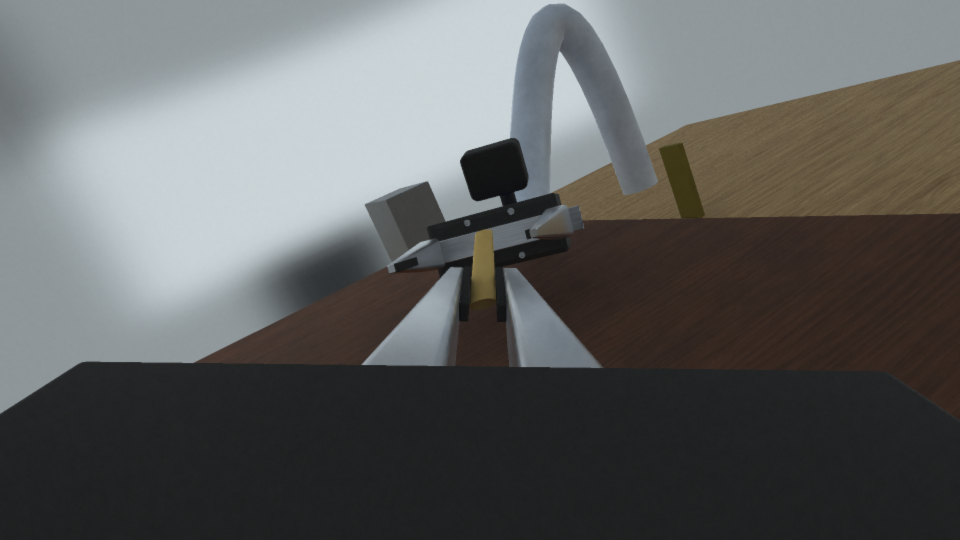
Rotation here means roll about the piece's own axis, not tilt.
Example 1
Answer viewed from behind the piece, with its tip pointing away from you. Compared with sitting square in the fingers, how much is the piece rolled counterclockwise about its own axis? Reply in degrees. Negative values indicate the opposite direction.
15

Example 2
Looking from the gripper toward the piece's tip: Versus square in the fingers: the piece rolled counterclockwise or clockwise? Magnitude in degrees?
counterclockwise, 15°

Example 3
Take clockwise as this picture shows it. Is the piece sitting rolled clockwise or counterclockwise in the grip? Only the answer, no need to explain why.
counterclockwise
